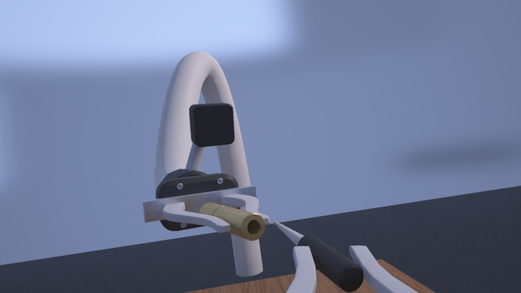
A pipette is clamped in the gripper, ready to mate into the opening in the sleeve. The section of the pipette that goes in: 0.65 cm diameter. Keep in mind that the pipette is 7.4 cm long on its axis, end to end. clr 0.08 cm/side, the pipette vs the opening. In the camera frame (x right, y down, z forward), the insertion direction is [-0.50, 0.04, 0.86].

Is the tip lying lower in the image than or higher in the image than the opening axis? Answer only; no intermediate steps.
Higher
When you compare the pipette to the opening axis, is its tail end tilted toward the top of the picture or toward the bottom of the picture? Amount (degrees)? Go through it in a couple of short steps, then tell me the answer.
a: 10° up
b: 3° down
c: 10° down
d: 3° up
Tip at (274, 221)
50 mm back along its center line: (319, 254)
If it were straight, that would be at (335, 237)
The difference has a component of 20.8 px toward the bottom of the picture
At about 2.37 px/mm, that's 20.8 / 2.37 = 8.8 mm
Its tail end leans asin(8.8 / 50) = 10° that way, so its tip points toward the top of the picture
So: c
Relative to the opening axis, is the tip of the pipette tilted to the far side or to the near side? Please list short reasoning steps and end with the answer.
Tip at (274, 221)
50 mm back along its center line: (319, 254)
If it were straight, that would be at (335, 237)
The difference has a component of 10.3 px to the near side
At about 1.77 px/mm, that's 10.3 / 1.77 = 5.8 mm
Its tail end leans asin(5.8 / 50) = 7° that way, so its tip points to the far side
So: Far side
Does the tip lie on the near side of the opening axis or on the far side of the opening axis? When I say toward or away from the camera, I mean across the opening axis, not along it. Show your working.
Tip at (274, 221), opening at (253, 227)
Gap along the axis ≈ 1.9 mm
Pushed straight in, it lands at (272, 221)
Its miss has a component of 16.7 px to the far side
Scale that way ≈ 1.54 px/mm
Offset = 16.7 / 1.54 = 10.8 mm
So: Far side
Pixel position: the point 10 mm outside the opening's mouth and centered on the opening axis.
(263, 230)
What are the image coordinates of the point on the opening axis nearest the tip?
(255, 227)
